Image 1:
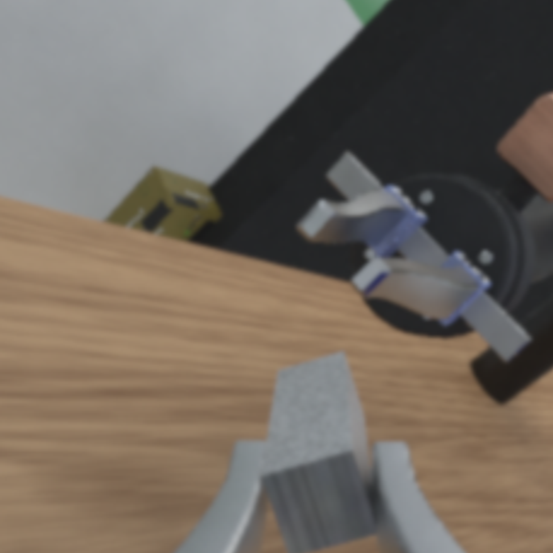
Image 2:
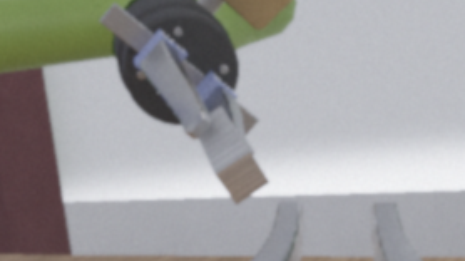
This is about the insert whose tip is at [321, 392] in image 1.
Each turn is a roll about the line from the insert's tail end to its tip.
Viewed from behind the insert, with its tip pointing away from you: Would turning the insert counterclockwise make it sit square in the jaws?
No
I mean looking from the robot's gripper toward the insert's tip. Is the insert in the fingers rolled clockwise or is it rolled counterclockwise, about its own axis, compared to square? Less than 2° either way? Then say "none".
Counterclockwise
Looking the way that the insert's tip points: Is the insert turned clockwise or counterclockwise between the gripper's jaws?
Counterclockwise
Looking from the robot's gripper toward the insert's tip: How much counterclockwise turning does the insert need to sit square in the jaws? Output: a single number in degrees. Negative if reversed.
-17
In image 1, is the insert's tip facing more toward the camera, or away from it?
Away
